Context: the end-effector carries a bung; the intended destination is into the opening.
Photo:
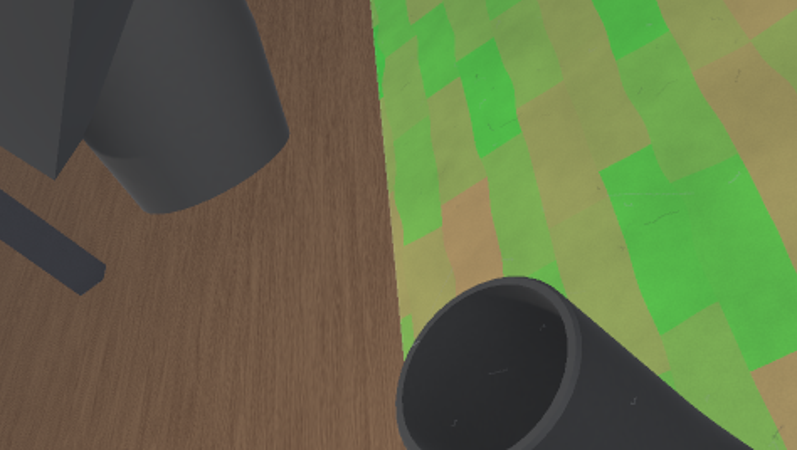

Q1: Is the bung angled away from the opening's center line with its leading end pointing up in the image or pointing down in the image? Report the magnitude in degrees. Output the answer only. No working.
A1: Down, 22°
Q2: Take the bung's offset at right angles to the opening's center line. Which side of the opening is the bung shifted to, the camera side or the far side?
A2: The far side, 1.7 mm.
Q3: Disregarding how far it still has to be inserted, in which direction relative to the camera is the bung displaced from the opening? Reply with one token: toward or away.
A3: away
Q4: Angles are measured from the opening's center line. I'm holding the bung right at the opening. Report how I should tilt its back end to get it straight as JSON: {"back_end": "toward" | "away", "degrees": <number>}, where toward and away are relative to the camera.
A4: {"back_end": "toward", "degrees": 5}
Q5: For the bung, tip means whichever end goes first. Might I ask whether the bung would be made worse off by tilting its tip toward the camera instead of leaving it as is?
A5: Yes
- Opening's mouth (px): (479, 369)
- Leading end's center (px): (214, 167)
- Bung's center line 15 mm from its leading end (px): (143, 37)
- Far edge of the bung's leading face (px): (193, 153)
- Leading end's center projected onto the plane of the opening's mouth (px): (467, 366)
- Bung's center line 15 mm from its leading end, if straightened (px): (100, 77)
